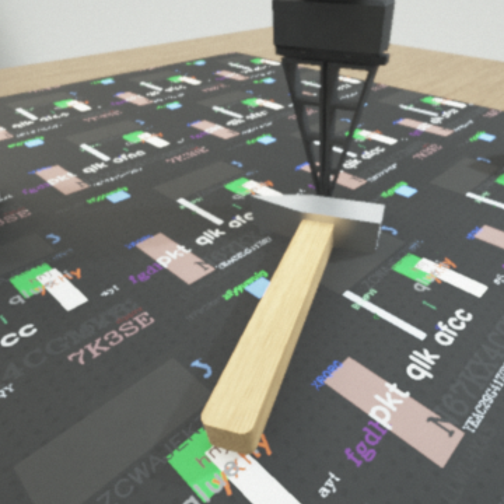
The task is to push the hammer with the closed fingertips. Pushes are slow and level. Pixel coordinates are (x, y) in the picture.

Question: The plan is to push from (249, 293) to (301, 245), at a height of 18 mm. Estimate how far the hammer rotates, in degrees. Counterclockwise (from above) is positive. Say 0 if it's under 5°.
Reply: 15
